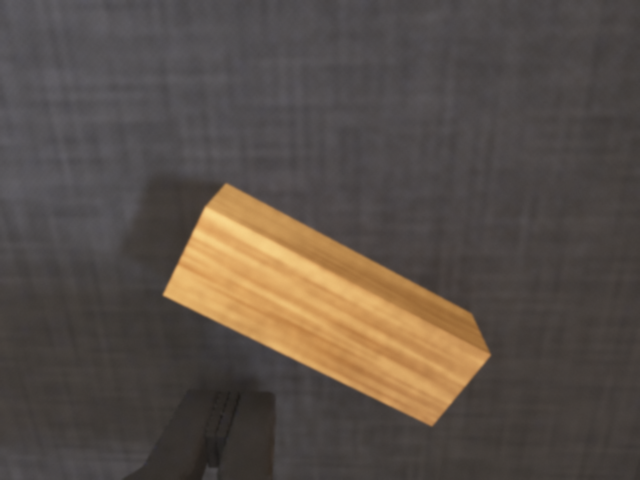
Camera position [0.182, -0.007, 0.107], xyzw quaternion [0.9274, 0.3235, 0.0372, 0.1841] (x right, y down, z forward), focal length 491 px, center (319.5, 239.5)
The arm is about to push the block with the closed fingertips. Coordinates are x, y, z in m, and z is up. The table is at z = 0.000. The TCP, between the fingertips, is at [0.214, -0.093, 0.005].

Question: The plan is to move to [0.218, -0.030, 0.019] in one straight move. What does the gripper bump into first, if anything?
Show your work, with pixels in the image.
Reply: Path of the gripper's tip: [231, 406] to [415, 265]
Height above the table: 0.005 m to 0.019 m
After 0.022 m, a finger hits the block at [329, 372].
Answer: The block
